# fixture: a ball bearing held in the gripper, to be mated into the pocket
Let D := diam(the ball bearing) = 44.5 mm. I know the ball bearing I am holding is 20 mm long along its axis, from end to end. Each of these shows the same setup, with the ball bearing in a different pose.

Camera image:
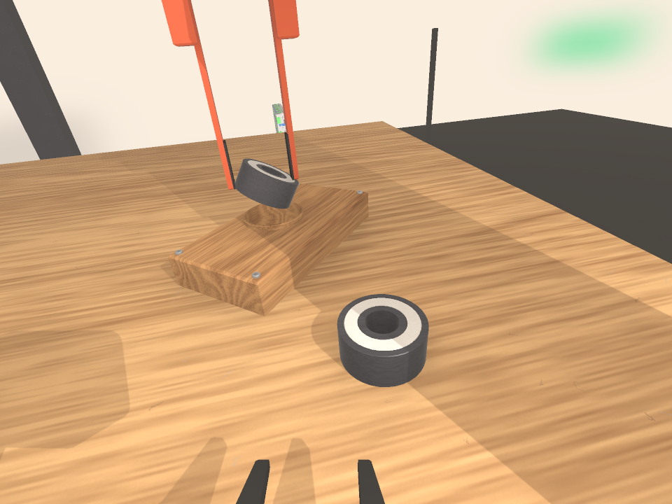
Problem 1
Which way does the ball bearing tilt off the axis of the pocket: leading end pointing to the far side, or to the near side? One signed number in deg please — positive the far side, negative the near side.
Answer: -2
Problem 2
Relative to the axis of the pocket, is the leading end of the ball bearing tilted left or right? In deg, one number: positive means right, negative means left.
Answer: -30
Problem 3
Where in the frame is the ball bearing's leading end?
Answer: (262, 195)
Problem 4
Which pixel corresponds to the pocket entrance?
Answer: (273, 212)
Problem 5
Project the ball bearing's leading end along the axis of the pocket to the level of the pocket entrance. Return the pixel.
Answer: (265, 212)
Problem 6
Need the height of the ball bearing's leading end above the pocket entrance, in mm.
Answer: 14.3 mm

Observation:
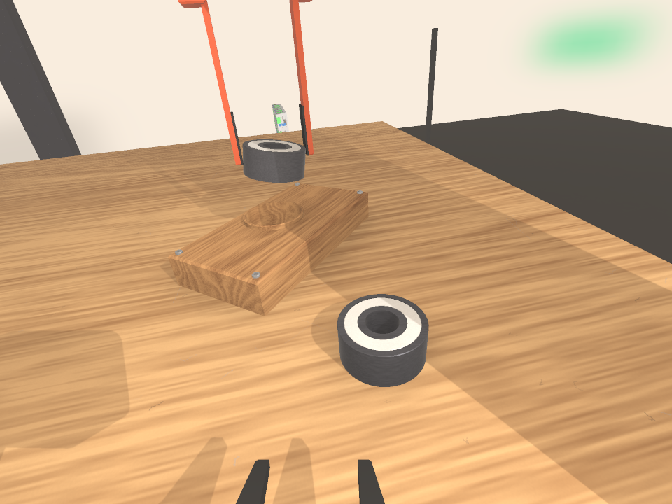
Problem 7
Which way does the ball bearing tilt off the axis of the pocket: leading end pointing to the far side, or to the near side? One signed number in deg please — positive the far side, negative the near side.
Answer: 0
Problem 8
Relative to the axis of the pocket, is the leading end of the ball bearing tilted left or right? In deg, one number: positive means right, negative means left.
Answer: -10
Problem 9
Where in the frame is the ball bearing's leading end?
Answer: (274, 173)
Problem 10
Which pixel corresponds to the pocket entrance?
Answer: (273, 212)
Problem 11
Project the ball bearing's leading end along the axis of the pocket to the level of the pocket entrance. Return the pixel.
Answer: (280, 212)
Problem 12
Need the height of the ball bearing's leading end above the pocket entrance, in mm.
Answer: 31.8 mm

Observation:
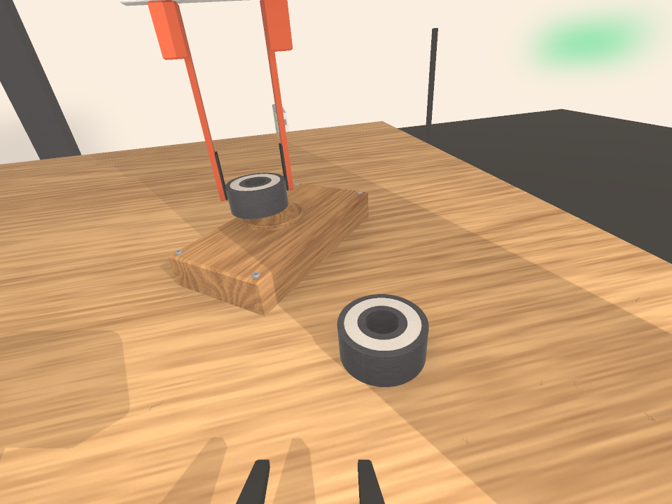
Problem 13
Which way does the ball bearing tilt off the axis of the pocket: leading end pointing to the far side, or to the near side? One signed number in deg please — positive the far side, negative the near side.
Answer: 0
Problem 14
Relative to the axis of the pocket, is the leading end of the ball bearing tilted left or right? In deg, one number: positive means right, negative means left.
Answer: 0
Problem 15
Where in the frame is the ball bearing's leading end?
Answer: (260, 206)
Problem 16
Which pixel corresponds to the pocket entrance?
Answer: (273, 212)
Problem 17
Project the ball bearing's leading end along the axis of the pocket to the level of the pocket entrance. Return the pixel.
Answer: (261, 213)
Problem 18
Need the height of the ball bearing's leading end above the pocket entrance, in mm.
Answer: 6.1 mm

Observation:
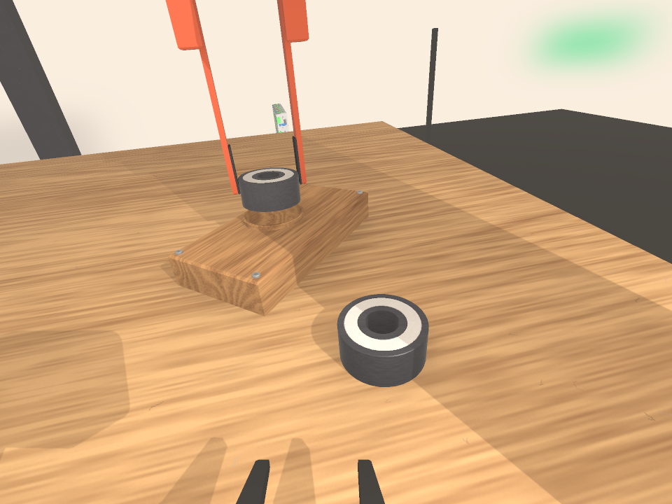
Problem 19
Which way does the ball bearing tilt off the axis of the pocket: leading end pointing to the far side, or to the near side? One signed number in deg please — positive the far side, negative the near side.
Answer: -2
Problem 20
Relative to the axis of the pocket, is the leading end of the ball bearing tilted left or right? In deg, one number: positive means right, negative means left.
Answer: -2
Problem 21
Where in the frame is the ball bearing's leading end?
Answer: (271, 201)
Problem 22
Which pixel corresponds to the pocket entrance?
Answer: (273, 212)
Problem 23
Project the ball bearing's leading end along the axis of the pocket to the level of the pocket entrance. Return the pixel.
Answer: (274, 213)
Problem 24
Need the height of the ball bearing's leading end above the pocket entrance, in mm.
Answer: 10.6 mm

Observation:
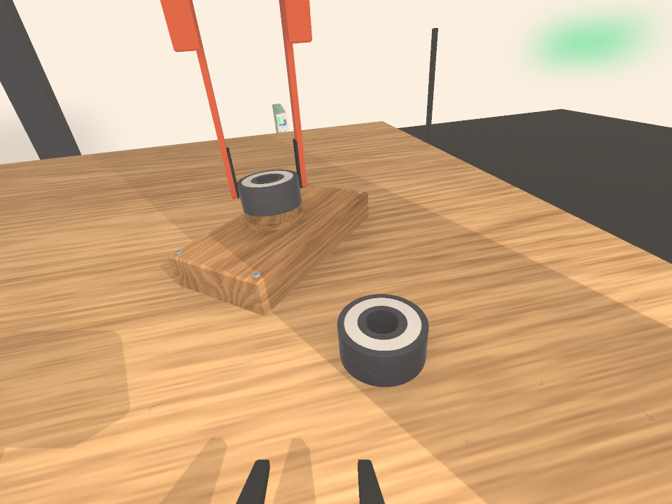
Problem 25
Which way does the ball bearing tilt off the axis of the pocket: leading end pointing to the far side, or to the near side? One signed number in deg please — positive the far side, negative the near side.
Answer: -1
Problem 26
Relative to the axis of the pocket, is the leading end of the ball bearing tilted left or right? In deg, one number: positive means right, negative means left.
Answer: 1
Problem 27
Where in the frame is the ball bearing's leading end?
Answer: (272, 204)
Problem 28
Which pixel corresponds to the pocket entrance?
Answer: (273, 212)
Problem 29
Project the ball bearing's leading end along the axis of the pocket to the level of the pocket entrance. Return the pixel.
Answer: (274, 216)
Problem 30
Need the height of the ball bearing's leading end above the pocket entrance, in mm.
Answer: 10.3 mm

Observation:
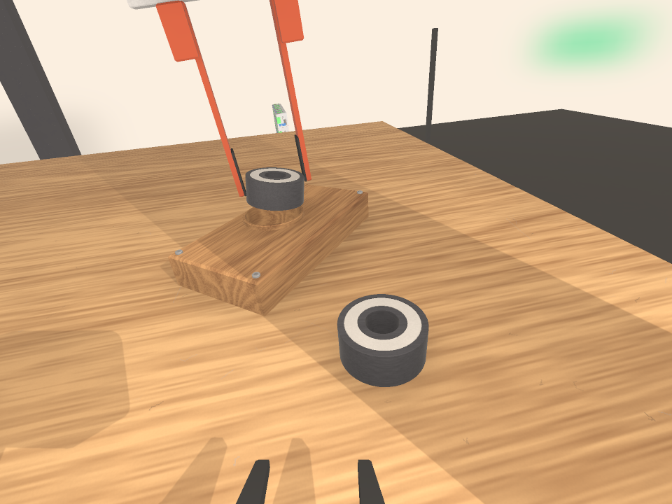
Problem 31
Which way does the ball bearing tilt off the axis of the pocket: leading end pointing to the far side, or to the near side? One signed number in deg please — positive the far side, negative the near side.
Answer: 0
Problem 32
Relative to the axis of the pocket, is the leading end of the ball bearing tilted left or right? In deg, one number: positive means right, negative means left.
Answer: -9
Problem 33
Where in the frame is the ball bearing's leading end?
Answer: (275, 200)
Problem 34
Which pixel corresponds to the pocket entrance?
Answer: (273, 212)
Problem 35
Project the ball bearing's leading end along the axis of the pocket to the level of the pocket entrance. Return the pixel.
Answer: (277, 210)
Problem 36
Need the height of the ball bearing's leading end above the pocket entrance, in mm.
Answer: 8.6 mm

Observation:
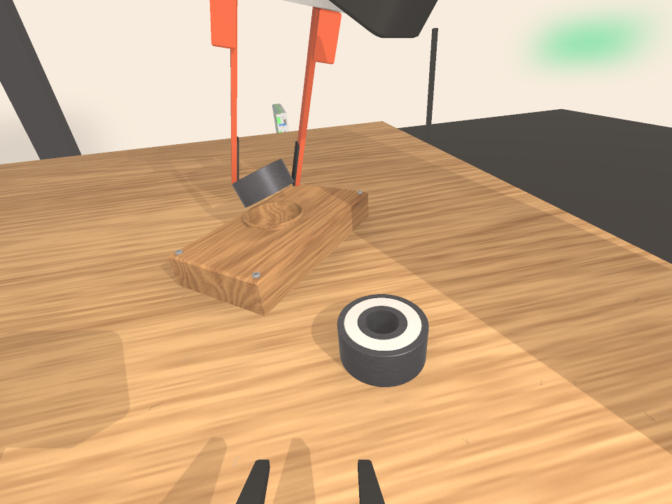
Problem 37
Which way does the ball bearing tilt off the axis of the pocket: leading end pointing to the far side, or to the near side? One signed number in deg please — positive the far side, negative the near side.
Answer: -18
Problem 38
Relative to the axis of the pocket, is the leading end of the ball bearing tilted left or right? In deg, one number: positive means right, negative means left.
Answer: 19
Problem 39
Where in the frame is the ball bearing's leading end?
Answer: (269, 194)
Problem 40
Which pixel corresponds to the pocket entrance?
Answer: (273, 212)
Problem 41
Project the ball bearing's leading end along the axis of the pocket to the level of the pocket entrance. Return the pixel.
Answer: (272, 207)
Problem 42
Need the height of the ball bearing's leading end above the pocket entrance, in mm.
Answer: 11.0 mm

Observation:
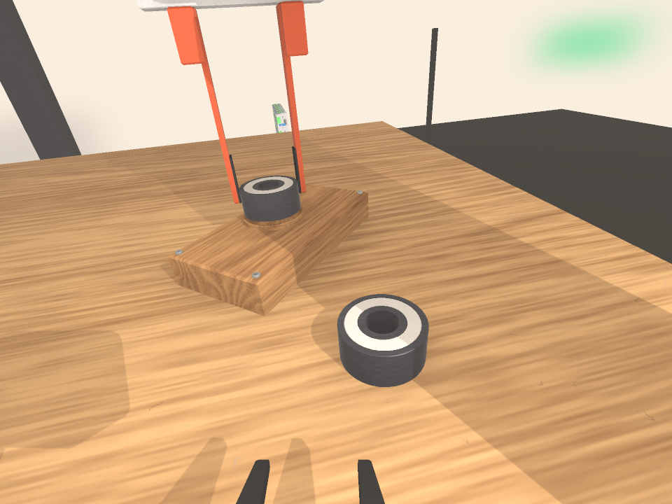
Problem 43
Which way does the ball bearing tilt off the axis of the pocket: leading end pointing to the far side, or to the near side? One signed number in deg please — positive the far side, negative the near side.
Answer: 0
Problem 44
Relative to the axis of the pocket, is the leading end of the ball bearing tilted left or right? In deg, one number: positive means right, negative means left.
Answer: 0
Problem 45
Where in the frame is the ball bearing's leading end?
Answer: (272, 209)
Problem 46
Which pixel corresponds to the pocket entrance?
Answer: (273, 212)
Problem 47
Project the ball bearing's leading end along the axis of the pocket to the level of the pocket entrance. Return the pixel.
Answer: (273, 212)
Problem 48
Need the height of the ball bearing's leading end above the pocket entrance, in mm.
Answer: 2.8 mm
